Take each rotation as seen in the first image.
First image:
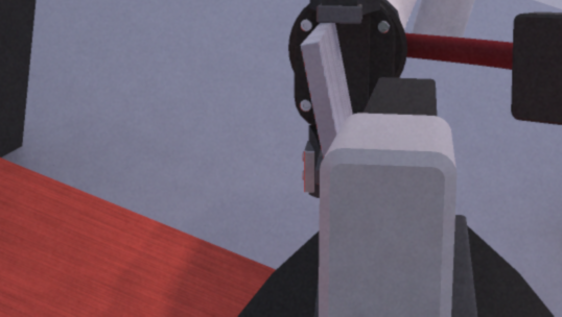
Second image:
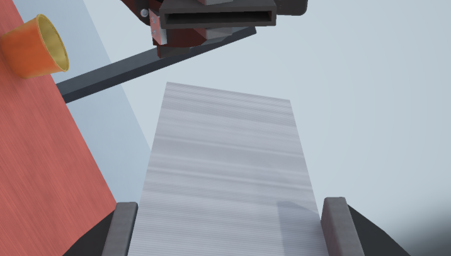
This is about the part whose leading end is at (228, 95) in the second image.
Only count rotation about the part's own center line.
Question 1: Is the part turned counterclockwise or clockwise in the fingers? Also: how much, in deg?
counterclockwise, 12 deg
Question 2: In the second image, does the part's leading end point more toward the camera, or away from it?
away
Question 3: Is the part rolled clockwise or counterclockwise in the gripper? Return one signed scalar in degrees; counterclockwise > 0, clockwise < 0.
12
